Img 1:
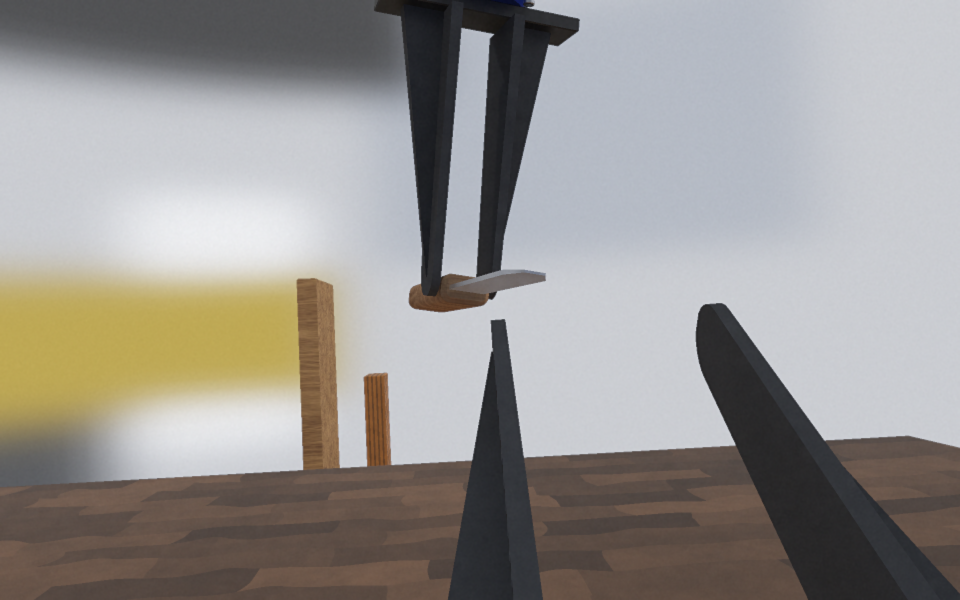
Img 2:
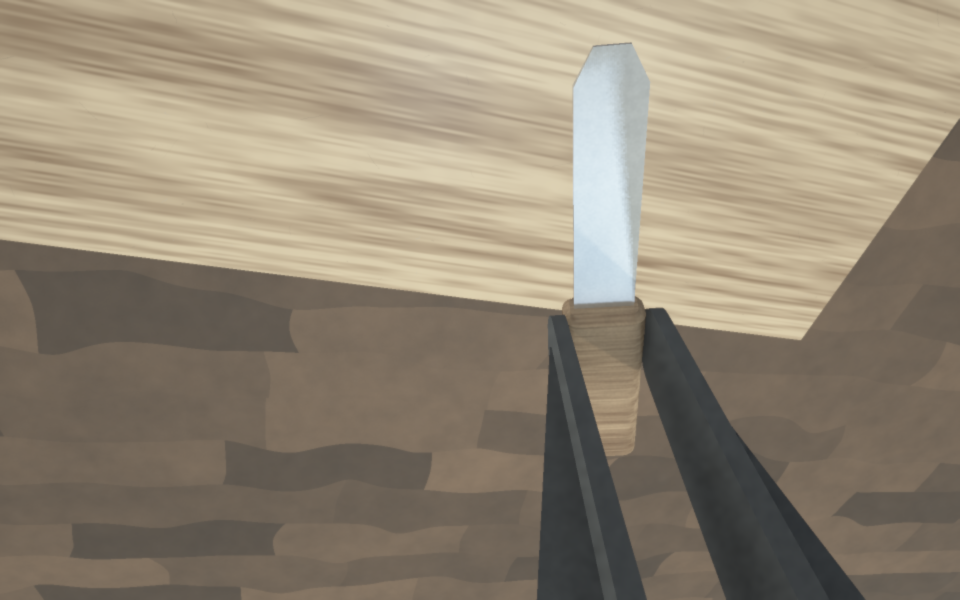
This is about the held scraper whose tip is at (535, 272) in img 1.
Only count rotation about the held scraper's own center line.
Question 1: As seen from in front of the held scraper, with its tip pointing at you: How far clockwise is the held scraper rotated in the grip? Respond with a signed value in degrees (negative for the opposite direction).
4.1
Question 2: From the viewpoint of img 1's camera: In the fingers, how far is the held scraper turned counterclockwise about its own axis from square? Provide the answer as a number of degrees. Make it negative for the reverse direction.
-4.1
